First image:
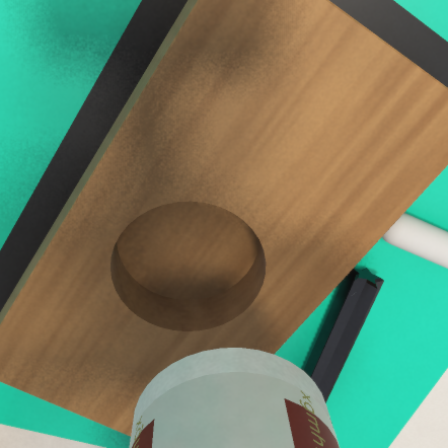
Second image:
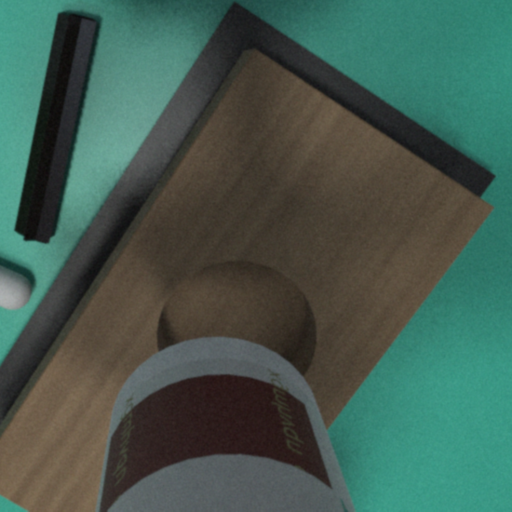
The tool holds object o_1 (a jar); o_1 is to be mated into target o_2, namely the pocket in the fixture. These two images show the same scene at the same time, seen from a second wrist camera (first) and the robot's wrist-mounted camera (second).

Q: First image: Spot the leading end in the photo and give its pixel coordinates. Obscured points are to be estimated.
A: (229, 418)

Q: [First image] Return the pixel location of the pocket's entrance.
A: (188, 270)

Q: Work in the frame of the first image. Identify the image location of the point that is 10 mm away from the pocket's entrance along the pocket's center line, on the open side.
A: (188, 296)

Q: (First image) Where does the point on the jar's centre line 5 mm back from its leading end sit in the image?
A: (231, 441)

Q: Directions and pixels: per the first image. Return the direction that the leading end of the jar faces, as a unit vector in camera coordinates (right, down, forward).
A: [-0.01, -0.39, 0.92]

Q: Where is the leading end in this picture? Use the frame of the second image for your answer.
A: (214, 423)

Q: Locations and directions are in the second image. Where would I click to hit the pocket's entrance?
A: (236, 337)

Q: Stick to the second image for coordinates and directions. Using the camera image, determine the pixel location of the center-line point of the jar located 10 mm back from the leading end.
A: (218, 469)

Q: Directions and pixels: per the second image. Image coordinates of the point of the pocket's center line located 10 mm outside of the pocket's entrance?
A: (240, 359)

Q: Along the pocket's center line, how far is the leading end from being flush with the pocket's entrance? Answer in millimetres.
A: 39.0 mm

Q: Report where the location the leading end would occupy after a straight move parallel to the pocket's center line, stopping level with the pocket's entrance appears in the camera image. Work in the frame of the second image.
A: (205, 319)

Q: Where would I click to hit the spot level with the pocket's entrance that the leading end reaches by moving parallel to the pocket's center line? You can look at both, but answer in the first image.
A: (218, 285)

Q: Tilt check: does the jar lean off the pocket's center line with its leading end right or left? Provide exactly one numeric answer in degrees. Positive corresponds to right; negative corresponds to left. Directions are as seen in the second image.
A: 0

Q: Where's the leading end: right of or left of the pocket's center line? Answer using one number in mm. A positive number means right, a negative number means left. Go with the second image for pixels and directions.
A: -6.3

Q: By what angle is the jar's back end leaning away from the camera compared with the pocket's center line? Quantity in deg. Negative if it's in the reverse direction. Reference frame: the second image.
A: +4

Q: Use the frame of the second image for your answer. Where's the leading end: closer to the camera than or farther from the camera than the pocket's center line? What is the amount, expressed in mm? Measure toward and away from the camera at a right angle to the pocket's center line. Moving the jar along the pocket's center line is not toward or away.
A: 5.1 mm closer

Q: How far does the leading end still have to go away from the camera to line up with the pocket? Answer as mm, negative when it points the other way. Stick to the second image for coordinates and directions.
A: +5.1

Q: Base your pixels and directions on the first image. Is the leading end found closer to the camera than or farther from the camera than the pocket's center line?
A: farther

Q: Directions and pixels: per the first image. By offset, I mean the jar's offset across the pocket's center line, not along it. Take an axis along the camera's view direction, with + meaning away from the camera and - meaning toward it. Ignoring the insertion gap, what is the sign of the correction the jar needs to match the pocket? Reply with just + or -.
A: -
